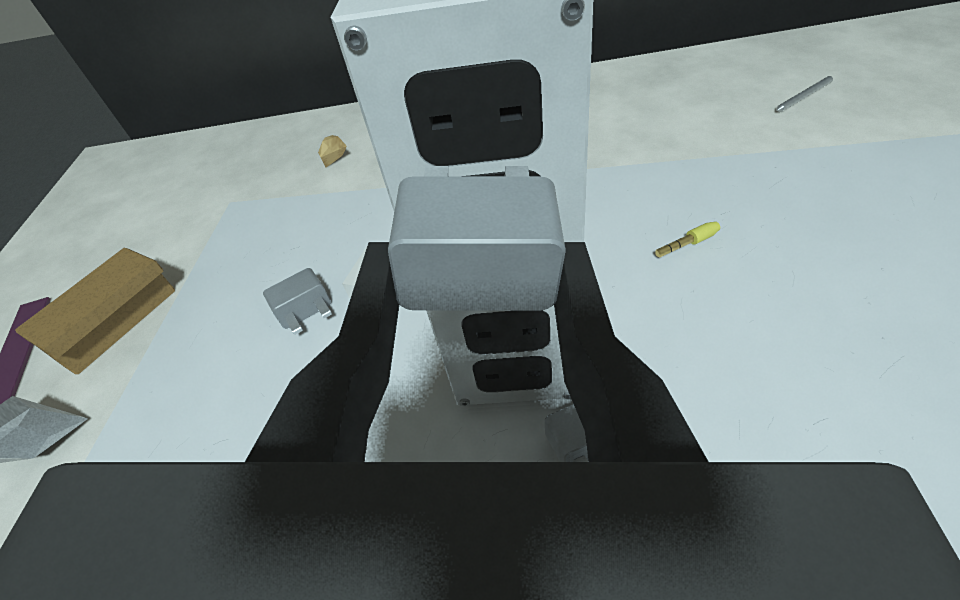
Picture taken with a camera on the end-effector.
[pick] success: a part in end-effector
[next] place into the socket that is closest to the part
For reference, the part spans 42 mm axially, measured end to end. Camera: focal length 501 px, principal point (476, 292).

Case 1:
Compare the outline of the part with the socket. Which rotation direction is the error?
Clockwise

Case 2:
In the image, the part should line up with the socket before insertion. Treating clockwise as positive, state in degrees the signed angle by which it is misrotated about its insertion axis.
+8°

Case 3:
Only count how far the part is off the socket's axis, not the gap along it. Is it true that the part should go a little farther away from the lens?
No
